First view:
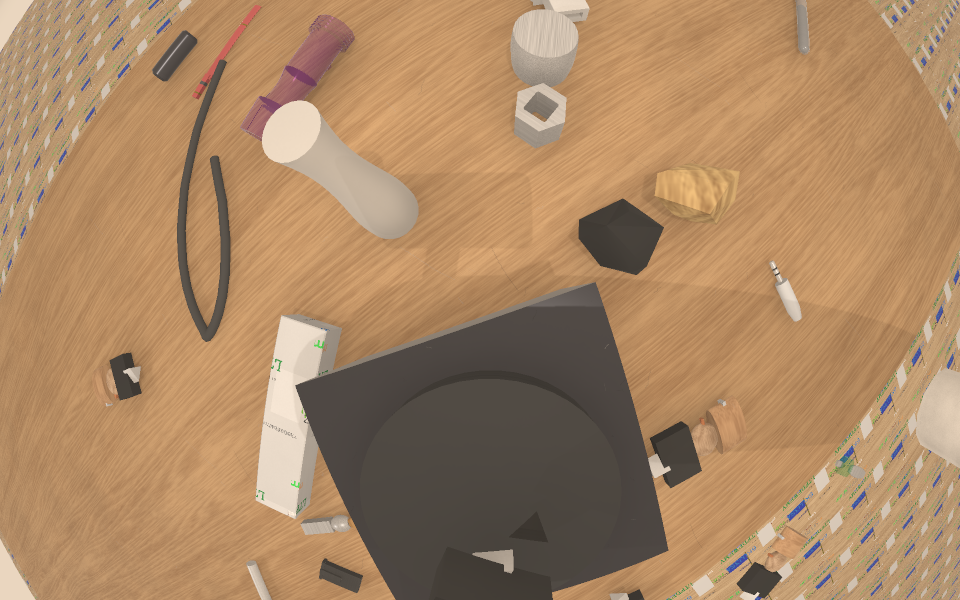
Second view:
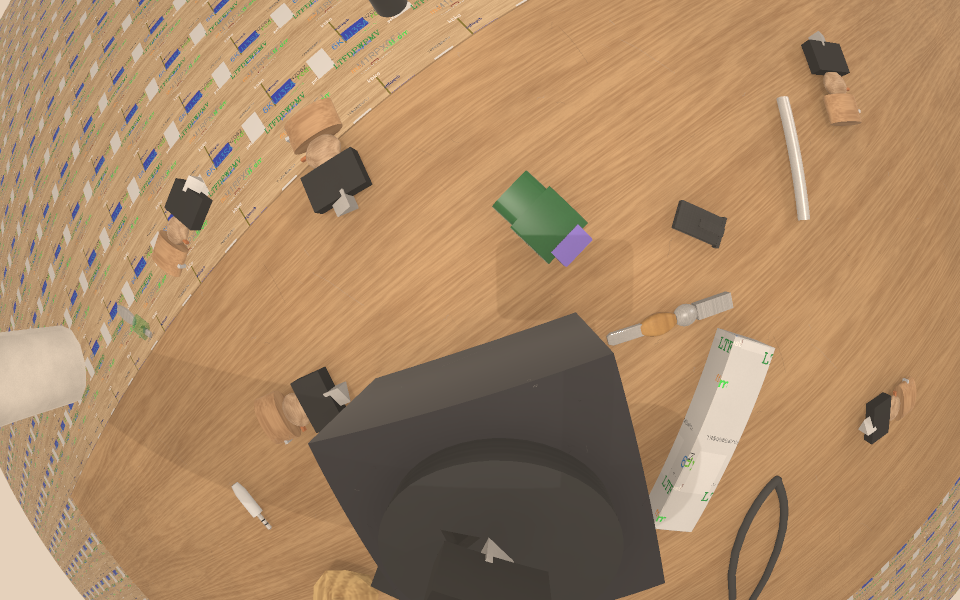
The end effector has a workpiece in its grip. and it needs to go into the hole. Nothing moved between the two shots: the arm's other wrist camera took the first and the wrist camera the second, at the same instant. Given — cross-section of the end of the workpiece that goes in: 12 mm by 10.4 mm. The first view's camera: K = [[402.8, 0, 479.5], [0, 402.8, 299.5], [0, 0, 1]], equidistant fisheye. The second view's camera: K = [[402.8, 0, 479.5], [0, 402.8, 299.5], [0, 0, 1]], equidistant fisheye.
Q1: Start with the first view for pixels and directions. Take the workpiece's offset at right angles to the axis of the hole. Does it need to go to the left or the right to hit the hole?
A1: right

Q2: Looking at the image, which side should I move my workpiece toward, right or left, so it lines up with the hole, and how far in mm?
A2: Right, 11.6 mm

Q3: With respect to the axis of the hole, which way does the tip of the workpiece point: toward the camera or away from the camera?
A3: toward

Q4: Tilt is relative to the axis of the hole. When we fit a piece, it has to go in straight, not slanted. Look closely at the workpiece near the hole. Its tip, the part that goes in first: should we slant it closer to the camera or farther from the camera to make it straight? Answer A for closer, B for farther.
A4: B

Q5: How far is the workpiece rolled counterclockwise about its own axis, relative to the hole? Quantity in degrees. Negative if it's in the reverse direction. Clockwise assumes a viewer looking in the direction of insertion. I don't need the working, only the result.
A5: -40.6

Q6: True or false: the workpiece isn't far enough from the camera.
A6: False

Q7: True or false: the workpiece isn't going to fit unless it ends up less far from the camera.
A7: True

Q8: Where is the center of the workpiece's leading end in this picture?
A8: [494, 559]

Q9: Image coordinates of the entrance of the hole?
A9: [531, 530]

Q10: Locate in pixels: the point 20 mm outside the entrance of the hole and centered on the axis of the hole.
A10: [535, 567]

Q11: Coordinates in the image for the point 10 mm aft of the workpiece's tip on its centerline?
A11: [493, 580]

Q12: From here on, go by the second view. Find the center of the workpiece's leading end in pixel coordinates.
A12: [492, 554]

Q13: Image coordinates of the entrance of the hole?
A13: [458, 541]

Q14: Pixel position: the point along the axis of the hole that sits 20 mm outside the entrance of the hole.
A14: [450, 584]

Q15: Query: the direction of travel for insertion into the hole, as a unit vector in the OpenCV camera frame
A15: [0.08, -0.13, 0.99]

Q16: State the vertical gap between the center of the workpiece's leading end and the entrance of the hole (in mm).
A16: 9.8

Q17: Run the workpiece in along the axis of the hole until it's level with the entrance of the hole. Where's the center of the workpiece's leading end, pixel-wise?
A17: [494, 533]

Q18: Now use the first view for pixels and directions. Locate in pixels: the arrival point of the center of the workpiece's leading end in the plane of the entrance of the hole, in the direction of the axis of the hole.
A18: [495, 541]

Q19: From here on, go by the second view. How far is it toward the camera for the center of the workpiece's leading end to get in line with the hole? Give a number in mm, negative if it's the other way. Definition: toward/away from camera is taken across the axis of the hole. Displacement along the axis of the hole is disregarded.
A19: -5.7

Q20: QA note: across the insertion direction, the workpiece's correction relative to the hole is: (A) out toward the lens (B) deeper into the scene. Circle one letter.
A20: B

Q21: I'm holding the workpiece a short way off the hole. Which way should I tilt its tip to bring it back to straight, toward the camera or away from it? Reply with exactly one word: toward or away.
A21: toward

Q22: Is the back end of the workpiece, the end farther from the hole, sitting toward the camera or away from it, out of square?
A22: Toward the camera

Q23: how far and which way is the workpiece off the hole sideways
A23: 10.7 mm right
